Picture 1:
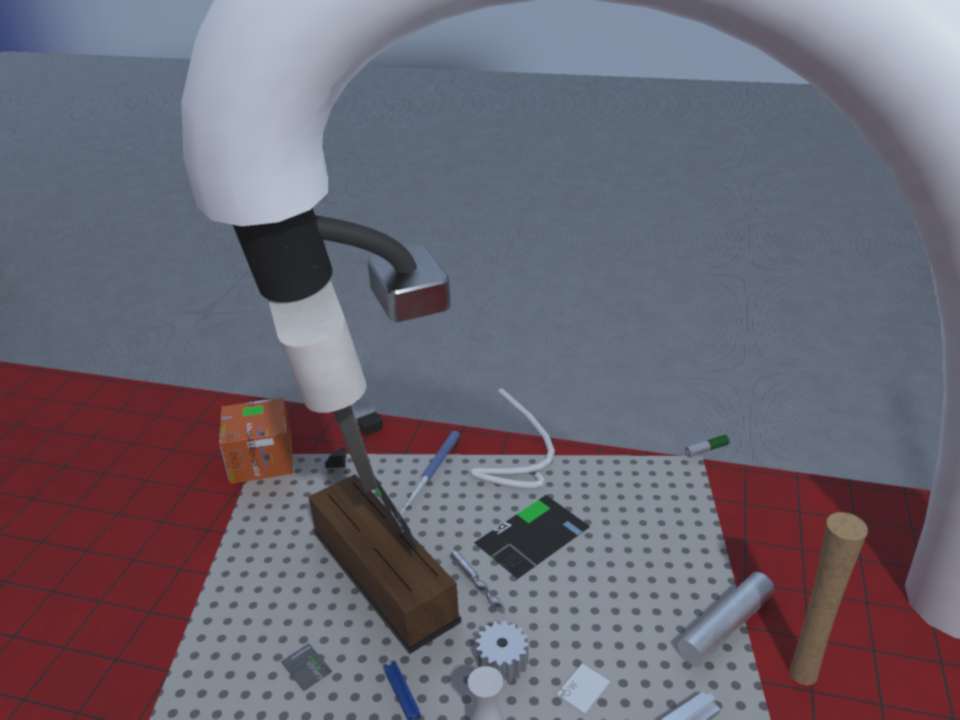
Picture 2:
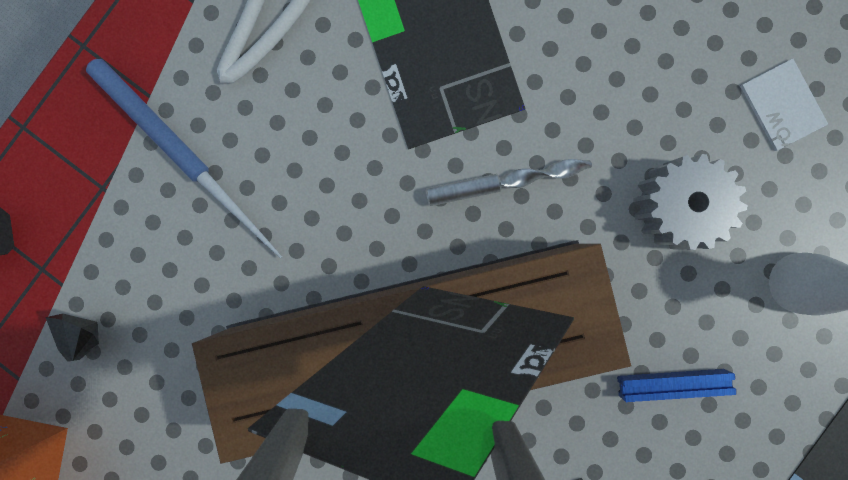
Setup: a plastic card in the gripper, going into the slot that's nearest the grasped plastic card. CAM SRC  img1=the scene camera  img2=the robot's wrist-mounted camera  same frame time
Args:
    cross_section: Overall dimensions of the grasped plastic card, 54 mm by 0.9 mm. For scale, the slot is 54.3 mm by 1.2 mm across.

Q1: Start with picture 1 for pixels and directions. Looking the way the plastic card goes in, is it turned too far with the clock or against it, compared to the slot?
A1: With it
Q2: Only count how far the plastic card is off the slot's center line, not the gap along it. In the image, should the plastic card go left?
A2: No
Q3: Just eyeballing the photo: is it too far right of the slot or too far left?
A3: It's too far left.
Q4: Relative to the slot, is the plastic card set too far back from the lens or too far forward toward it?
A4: Too far back from the lens, 1 mm.
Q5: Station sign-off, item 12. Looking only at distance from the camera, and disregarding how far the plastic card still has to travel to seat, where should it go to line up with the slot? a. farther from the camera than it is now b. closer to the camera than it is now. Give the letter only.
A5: b
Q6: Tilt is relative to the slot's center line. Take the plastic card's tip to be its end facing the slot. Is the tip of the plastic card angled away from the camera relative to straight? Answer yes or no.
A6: no
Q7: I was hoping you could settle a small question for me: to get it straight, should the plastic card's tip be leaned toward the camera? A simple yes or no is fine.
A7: No
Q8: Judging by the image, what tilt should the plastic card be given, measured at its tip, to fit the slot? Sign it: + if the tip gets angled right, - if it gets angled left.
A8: -26°
